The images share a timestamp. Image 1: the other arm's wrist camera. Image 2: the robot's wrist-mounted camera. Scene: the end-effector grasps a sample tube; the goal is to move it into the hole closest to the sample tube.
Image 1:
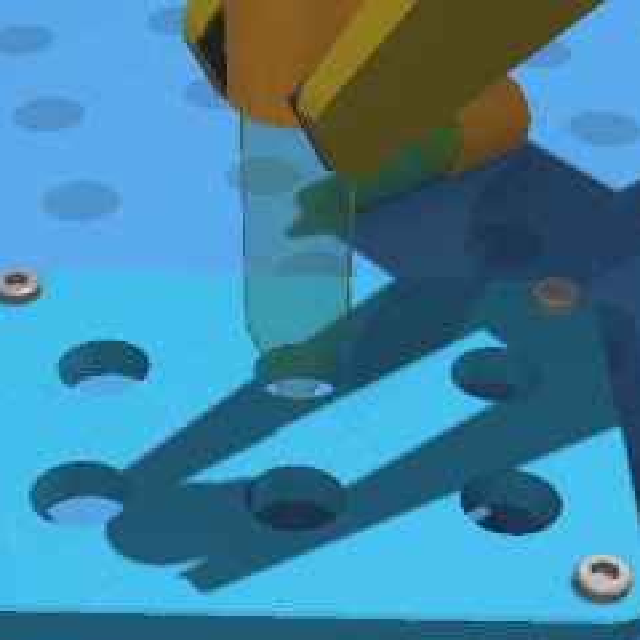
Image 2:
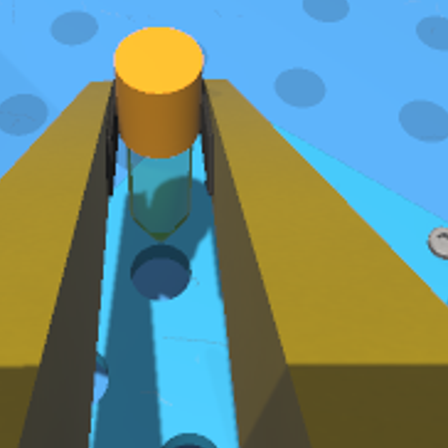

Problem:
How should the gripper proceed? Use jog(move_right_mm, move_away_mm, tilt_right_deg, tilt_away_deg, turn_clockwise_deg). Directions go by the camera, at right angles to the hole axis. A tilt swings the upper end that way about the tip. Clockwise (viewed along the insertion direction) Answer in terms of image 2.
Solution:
jog(0.0, 0.1, 0, 0, 0)
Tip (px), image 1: (296, 399)
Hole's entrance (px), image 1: (295, 497)
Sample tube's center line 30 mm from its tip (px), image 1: (298, 110)
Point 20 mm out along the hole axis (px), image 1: (296, 339)
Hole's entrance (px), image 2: (161, 271)
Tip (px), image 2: (160, 235)
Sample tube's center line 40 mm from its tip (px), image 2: (158, 87)
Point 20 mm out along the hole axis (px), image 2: (160, 212)
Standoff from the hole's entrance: 12.9 mm
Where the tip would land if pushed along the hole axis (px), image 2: (161, 272)
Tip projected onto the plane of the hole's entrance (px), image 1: (295, 497)
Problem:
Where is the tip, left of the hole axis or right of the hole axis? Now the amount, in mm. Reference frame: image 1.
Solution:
Right, 0.1 mm
